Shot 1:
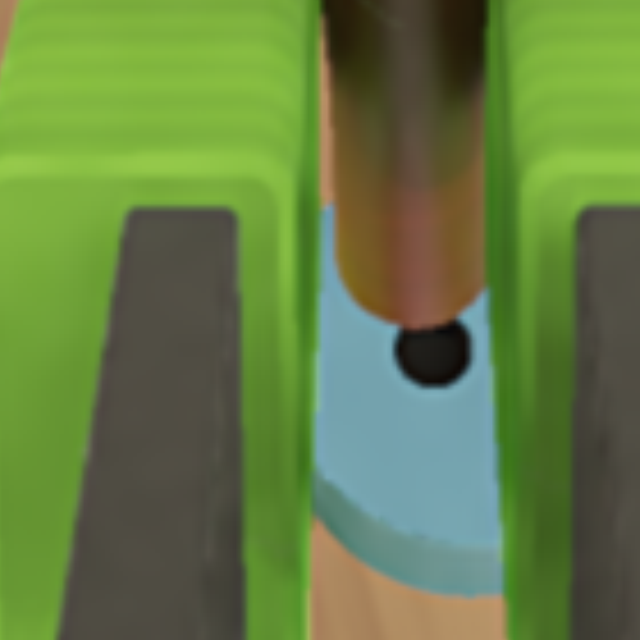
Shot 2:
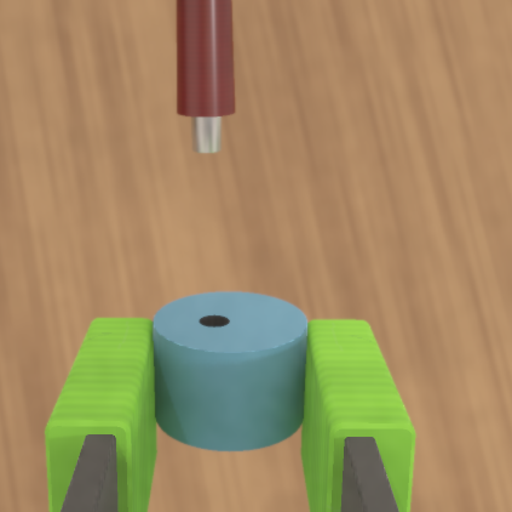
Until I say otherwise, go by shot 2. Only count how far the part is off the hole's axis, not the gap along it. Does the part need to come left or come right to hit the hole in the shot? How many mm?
Right, 1 mm

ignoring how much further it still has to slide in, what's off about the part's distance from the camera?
it's too close

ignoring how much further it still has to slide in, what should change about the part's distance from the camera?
make it farther
